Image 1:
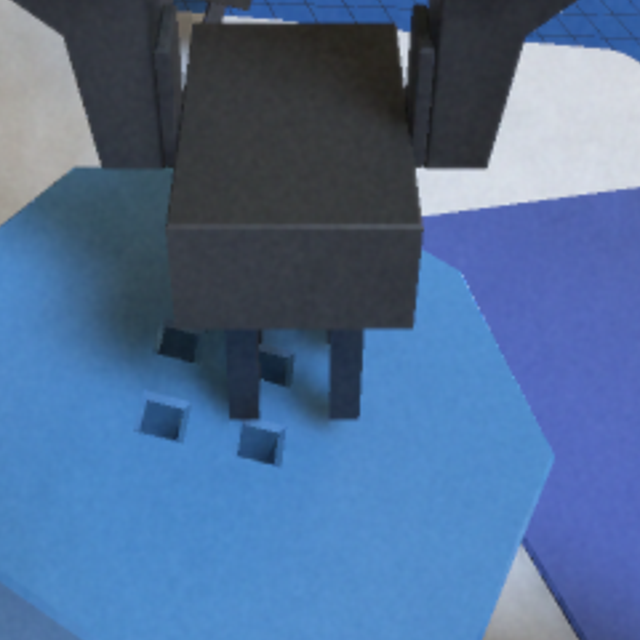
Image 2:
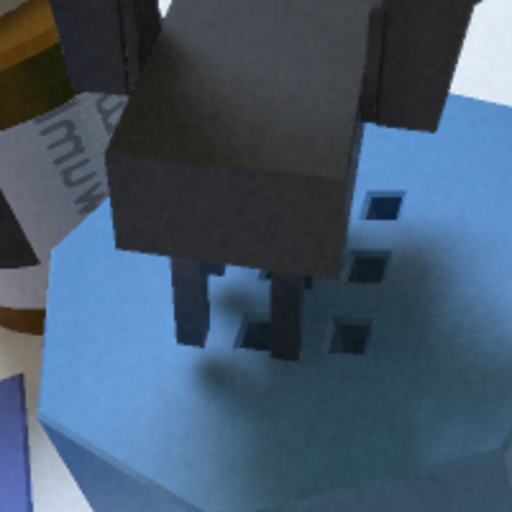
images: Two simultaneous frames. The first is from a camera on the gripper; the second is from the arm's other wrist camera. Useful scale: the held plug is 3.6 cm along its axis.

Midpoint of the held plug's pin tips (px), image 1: (294, 334)
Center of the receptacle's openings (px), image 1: (225, 352)
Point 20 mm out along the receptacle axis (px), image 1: (265, 246)
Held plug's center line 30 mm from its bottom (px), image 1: (294, 155)
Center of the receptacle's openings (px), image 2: (324, 265)
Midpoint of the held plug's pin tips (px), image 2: (256, 271)
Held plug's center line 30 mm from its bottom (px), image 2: (256, 99)
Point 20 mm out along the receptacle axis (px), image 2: (288, 153)
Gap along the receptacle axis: 2.5 mm
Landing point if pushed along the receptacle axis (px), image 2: (261, 284)
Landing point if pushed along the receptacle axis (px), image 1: (289, 346)
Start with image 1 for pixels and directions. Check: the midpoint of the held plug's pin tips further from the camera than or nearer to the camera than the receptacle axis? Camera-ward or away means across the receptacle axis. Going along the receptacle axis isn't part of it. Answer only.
Further
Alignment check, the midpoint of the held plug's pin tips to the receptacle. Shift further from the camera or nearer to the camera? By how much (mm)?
Nearer, 5.1 mm
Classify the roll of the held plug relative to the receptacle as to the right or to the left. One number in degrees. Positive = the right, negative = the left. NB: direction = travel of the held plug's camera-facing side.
5
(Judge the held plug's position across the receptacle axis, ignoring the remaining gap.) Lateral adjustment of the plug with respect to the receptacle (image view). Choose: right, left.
Left
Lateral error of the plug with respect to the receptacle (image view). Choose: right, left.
Right
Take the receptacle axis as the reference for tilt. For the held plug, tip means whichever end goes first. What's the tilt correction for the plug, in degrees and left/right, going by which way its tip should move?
15° left
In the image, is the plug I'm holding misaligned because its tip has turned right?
Yes
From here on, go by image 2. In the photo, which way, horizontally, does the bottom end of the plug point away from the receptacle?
Left
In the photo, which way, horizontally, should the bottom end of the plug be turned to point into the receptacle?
Right
